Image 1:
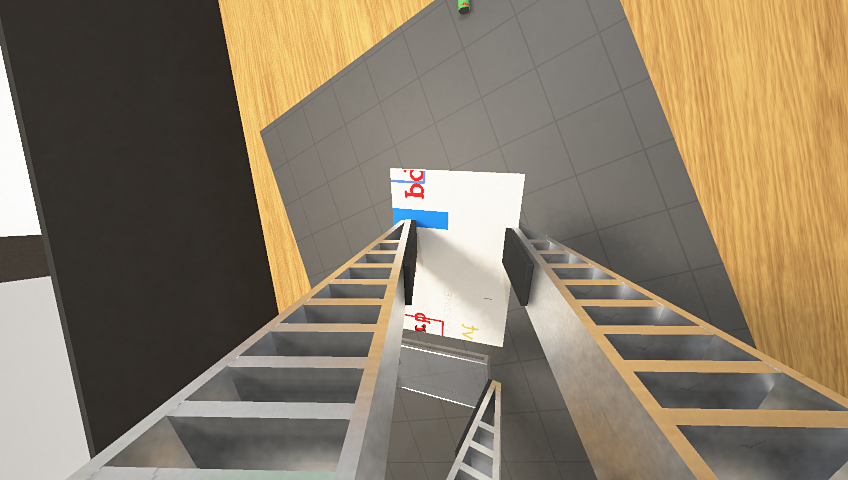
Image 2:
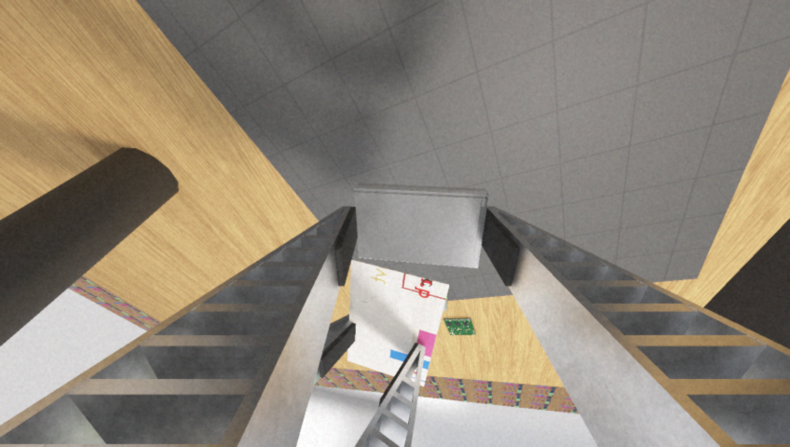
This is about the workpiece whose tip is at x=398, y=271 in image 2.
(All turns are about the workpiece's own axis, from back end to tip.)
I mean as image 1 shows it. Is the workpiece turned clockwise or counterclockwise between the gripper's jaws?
Clockwise

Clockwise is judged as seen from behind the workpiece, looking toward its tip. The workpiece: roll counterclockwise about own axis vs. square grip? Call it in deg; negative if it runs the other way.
-14

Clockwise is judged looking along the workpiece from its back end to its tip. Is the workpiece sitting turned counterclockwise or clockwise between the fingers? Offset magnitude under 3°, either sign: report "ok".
Clockwise

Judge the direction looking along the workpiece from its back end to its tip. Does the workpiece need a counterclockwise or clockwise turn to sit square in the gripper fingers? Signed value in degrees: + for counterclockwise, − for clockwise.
14

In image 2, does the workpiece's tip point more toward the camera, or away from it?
Toward
